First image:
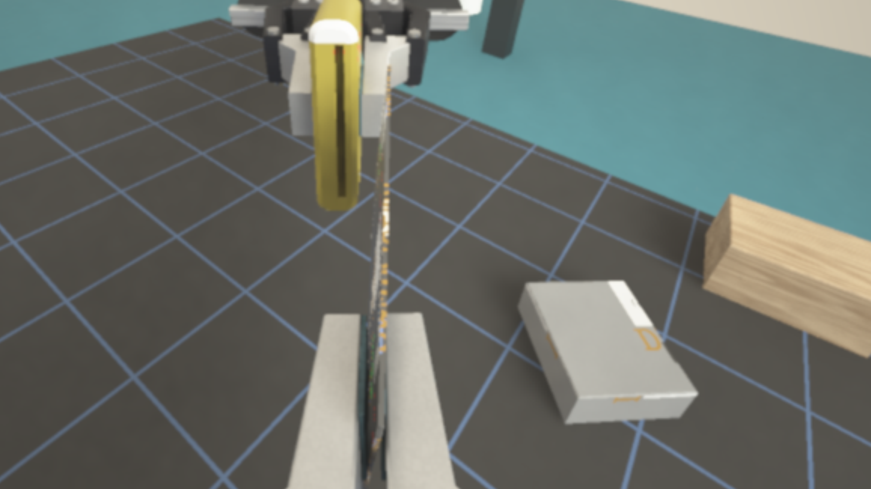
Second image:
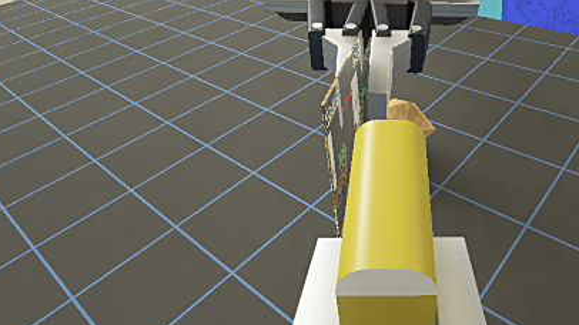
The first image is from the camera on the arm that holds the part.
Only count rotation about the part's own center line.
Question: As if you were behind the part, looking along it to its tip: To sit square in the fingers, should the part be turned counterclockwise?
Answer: yes
